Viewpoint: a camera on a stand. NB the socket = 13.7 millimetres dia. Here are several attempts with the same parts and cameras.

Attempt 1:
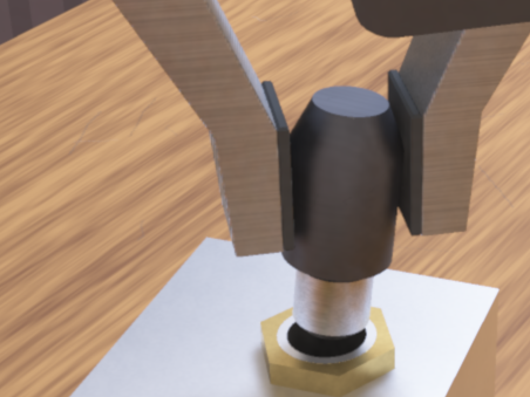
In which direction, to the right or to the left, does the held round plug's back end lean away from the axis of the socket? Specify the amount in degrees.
6 deg right
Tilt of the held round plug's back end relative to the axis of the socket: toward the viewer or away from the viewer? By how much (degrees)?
3 deg away
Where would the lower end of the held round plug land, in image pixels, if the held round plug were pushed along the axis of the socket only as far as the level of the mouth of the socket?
[330, 339]

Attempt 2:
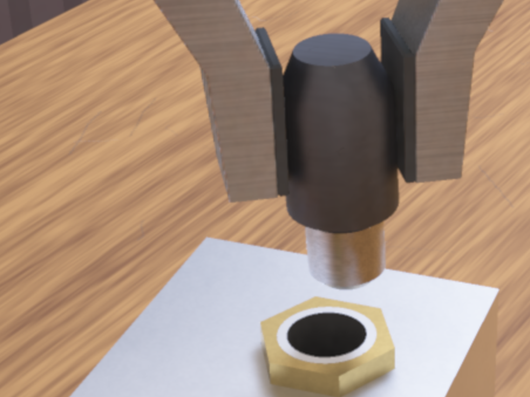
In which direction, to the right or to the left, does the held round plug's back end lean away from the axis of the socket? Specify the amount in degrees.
2 deg left
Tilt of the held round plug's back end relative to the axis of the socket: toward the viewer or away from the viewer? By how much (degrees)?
0 deg
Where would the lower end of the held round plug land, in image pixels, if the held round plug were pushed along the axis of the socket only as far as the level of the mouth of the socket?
[349, 329]
